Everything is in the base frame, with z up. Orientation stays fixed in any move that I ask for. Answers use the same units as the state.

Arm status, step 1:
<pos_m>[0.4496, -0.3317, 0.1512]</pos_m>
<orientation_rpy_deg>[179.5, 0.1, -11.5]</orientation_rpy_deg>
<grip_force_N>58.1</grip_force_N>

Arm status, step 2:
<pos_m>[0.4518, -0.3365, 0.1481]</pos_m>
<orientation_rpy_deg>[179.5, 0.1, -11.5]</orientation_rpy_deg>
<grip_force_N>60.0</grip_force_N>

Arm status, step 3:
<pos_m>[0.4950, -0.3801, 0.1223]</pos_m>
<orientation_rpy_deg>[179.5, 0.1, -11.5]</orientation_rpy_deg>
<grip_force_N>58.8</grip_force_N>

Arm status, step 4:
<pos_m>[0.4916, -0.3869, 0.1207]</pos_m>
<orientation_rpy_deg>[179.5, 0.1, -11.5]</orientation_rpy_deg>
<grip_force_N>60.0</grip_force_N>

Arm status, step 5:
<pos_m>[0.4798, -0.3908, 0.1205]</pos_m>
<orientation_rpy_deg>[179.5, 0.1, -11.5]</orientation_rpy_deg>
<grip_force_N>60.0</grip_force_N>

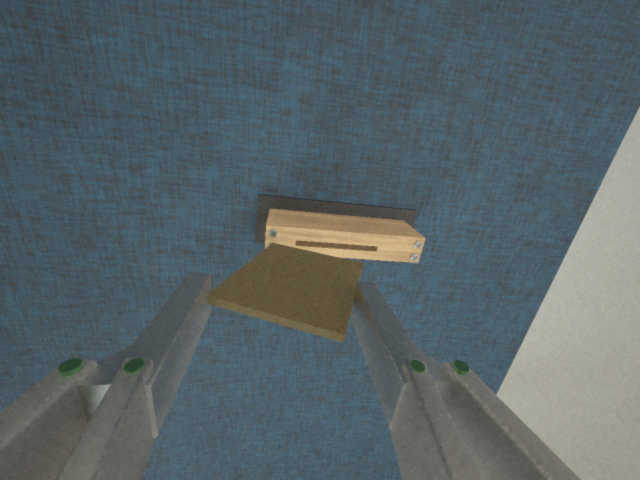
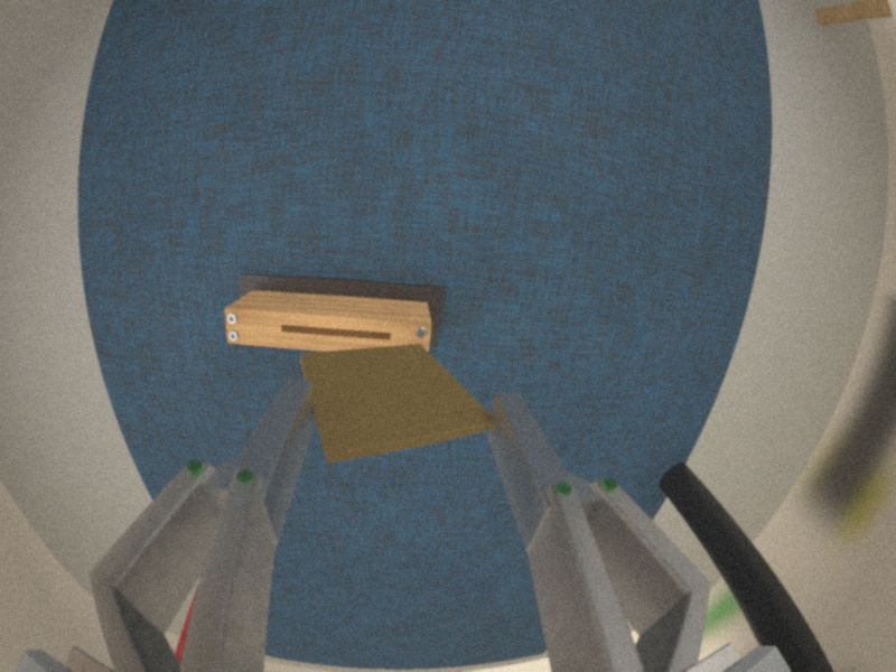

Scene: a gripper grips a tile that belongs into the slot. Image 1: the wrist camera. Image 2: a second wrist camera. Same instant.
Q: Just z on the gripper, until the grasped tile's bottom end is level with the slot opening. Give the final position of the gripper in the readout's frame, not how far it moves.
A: [0.4798, -0.3908, 0.0992]

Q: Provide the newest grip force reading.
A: 60.0 N
